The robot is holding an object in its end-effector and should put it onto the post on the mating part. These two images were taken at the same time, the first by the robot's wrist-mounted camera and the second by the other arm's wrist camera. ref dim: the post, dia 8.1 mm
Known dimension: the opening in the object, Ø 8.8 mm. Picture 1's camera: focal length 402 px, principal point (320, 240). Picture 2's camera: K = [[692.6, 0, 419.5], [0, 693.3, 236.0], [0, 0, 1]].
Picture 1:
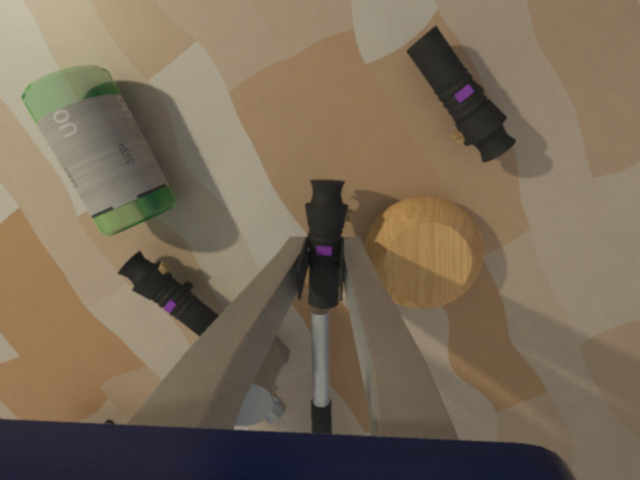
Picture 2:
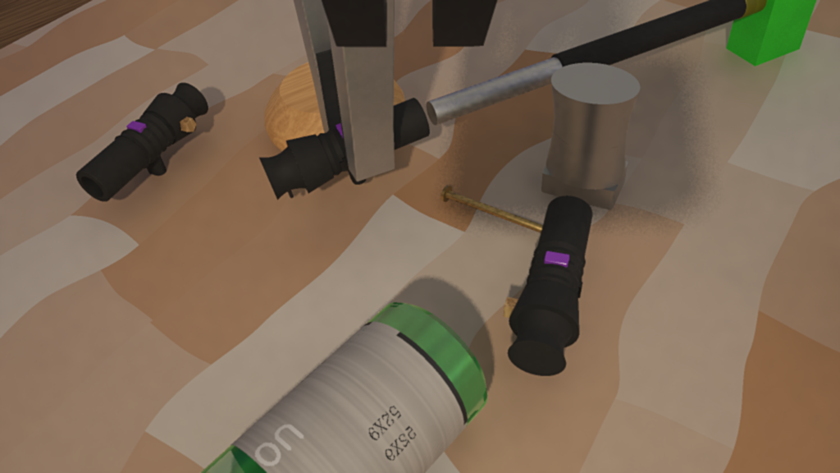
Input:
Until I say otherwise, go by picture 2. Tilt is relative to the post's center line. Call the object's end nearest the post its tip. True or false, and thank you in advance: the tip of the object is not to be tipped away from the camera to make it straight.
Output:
False
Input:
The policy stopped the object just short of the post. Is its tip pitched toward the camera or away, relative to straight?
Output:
Its tip is pitched toward the camera.
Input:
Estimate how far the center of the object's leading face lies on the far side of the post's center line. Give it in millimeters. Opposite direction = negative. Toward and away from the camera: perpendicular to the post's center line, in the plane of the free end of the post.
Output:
1.7
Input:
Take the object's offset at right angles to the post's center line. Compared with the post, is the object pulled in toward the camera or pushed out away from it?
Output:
Pushed out
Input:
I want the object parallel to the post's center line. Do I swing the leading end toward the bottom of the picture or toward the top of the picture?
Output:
down
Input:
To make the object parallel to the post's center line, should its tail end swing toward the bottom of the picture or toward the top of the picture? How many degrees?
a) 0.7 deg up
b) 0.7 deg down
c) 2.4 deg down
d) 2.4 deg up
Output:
d
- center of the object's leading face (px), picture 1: (323, 303)
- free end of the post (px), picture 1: (320, 310)
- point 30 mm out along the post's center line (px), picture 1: (319, 245)
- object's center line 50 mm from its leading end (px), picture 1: (327, 188)
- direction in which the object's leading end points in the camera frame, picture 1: [-0.03, 0.97, 0.23]
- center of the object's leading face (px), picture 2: (421, 116)
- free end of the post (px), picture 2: (431, 113)
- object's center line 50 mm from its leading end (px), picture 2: (277, 175)
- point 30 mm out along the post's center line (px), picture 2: (346, 143)
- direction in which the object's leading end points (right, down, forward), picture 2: [0.90, -0.39, 0.17]
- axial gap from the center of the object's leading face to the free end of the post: 3.1 mm
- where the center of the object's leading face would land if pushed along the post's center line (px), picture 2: (430, 113)
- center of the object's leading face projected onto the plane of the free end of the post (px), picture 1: (323, 309)
